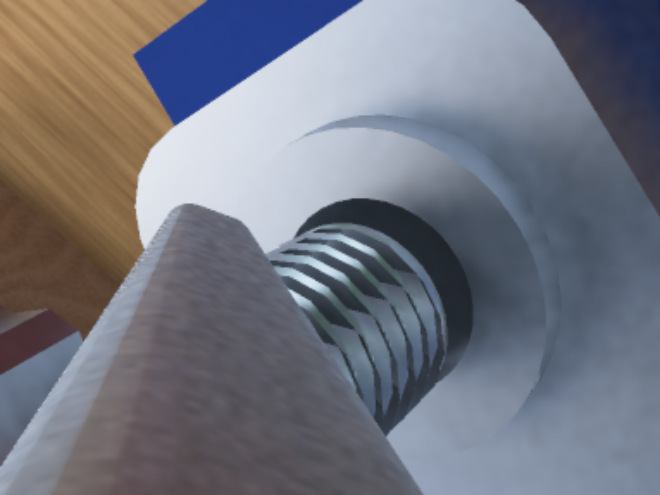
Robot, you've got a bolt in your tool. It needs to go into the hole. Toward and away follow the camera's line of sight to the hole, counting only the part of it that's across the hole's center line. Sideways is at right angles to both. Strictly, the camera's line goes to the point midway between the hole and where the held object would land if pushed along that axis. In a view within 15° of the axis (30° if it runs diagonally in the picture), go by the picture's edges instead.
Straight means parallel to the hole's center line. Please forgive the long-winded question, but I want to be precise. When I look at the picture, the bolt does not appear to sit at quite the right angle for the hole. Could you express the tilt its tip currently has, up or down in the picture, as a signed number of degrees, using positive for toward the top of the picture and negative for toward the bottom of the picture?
-3°
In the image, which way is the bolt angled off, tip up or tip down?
Tip down
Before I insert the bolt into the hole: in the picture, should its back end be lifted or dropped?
Dropped
